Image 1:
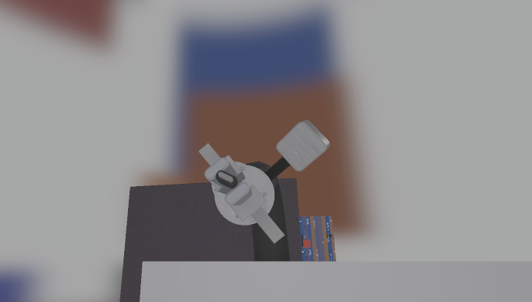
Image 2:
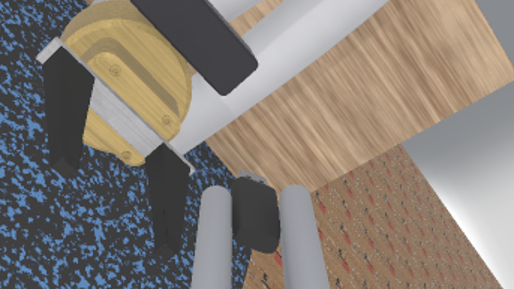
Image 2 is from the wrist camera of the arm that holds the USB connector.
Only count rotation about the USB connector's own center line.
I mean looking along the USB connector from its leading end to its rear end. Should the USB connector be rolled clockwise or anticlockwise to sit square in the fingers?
clockwise
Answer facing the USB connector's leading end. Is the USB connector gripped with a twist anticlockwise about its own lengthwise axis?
yes
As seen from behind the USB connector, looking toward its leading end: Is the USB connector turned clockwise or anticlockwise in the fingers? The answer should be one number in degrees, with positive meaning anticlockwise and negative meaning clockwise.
-25
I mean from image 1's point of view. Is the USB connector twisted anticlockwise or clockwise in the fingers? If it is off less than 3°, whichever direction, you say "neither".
anticlockwise
